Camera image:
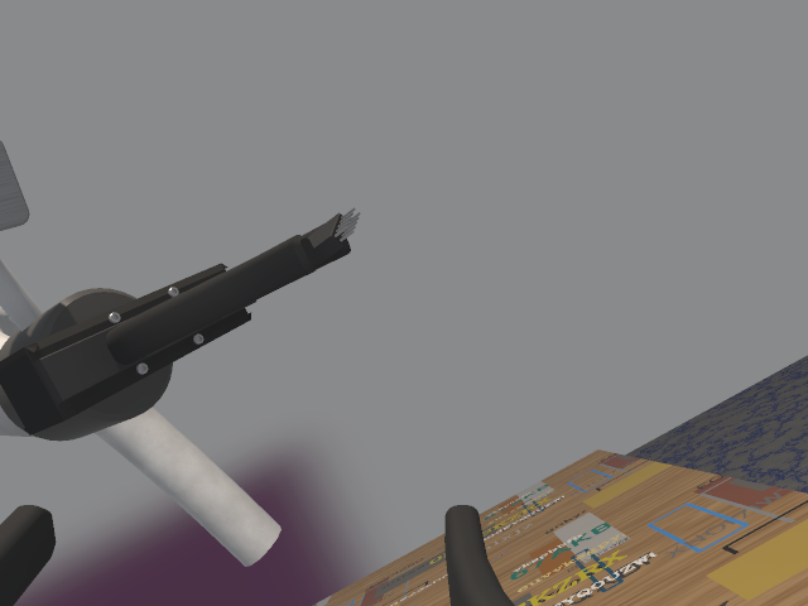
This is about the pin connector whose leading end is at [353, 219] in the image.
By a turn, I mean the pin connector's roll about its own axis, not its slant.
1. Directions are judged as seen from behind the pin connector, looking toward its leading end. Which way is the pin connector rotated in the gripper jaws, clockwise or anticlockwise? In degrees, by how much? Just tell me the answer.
Clockwise, 29°
